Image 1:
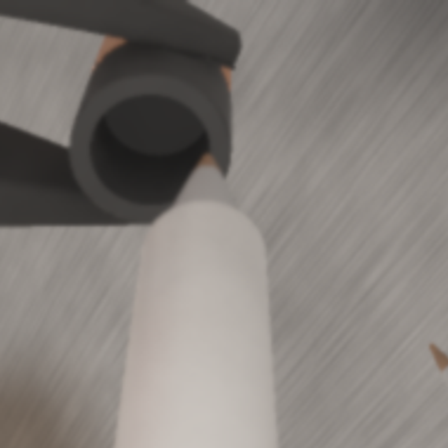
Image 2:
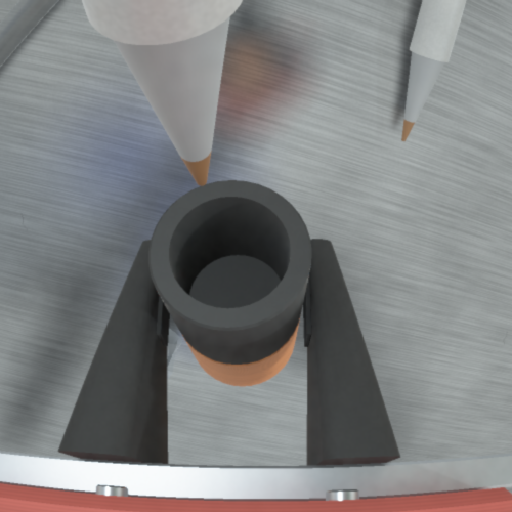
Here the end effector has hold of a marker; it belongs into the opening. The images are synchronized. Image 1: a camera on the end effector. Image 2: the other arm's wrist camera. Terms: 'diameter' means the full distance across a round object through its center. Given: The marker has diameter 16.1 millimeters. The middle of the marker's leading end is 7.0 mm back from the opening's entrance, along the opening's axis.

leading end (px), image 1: (207, 159)
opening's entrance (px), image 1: (149, 150)
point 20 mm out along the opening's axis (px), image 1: (142, 195)
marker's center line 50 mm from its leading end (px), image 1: (202, 299)
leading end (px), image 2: (201, 181)
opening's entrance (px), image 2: (229, 249)
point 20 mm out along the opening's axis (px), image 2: (219, 186)
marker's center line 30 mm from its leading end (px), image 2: (174, 42)
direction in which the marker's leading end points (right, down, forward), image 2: [0.00, 0.36, 0.93]
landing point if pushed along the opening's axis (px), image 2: (206, 203)
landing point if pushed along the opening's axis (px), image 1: (208, 144)
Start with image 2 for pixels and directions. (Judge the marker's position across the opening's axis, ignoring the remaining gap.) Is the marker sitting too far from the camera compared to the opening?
Yes
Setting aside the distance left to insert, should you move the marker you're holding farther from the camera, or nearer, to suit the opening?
Nearer
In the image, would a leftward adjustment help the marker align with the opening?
No
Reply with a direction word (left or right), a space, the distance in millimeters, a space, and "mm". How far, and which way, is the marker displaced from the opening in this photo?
left 2.3 mm
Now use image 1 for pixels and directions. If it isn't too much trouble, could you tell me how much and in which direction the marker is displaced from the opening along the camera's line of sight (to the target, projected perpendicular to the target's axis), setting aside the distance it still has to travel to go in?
2.0 mm toward the camera
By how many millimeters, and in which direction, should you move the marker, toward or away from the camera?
2.0 mm away from the camera
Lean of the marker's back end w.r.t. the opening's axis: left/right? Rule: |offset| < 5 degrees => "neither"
neither
